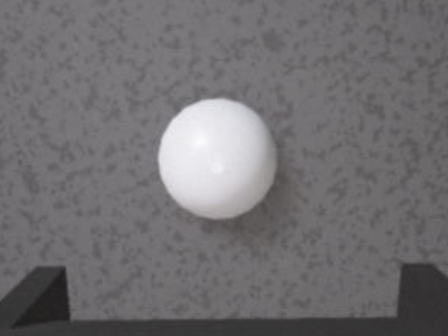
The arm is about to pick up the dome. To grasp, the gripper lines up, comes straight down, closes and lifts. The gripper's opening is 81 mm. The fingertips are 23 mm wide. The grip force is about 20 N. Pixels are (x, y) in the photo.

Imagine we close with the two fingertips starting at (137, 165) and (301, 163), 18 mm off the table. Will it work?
No.
